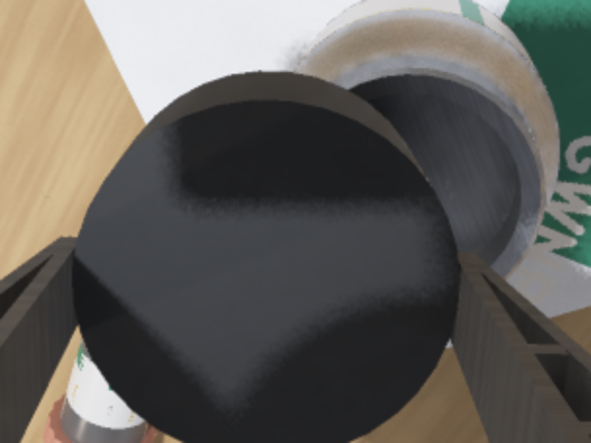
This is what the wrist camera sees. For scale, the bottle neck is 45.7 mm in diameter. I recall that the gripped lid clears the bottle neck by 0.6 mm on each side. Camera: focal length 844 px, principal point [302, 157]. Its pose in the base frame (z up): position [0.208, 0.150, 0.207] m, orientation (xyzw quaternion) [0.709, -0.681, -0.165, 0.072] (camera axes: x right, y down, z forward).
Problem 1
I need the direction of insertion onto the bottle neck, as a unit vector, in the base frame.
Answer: [0.00, 0.00, -1.00]
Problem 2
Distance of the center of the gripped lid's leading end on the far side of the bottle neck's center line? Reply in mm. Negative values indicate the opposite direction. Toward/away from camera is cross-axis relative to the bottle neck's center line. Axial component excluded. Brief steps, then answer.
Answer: Leading end at [269, 228], bottle neck at [409, 198]
Gap along the axis ≈ 14.7 mm
Pushed straight on, it lands at [284, 194]
Its miss has a component of 24.6 px farther from the camera
Scale that way ≈ 5.34 px/mm
Offset = 24.6 / 5.34 = 4.6 mm
=> 4.6
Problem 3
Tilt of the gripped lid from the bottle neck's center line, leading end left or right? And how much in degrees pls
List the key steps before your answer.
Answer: Leading end at [269, 228]
20 mm back along its center line: [267, 277]
If it were straight, that would be at [244, 287]
The difference has a component of 20.4 px right
At about 7.32 px/mm, that's 20.4 / 7.32 = 2.8 mm
Its rear end leans asin(2.8 / 20) = 8° that way, so its leading end points left
=> 8 degrees left
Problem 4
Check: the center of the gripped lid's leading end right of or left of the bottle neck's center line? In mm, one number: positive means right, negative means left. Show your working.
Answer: Leading end at [269, 228], bottle neck at [409, 198]
Gap along the axis ≈ 14.7 mm
Pushed straight on, it lands at [284, 194]
Its miss has a component of 122.6 px left
Scale that way ≈ 5.78 px/mm
Offset = 122.6 / 5.78 = 21.2 mm
=> -21.2
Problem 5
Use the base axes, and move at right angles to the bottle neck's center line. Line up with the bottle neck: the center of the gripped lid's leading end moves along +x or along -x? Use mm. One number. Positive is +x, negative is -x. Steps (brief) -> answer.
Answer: Move right ≈ 21.2 mm, along [-0.18, -0.98, 0.00]
Move farther from the camera ≈ -4.6 mm, along [-0.98, 0.18, 0.00]
x: 21.2 × -0.18 + -4.6 × -0.98 = 0.7 mm
=> 0.7
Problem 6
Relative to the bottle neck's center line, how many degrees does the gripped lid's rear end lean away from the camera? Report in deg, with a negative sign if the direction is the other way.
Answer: -7
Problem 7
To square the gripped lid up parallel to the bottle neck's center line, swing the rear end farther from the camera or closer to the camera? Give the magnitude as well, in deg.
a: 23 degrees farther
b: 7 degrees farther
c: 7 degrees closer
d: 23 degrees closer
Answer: b
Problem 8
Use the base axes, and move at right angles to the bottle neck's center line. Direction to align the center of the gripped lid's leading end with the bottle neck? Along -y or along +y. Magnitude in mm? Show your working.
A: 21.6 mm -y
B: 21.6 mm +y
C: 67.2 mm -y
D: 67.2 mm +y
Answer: Move right ≈ 21.2 mm, along [-0.18, -0.98, 0.00]
Move farther from the camera ≈ -4.6 mm, along [-0.98, 0.18, 0.00]
y: 21.2 × -0.98 + -4.6 × 0.18 = -21.6 mm
=> A
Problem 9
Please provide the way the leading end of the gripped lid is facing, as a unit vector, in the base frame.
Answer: [-0.09, 0.16, -0.98]
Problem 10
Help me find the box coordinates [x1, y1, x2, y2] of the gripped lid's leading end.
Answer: [109, 70, 428, 372]
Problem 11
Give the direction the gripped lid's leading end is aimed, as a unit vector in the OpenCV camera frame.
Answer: [-0.02, -0.25, 0.97]
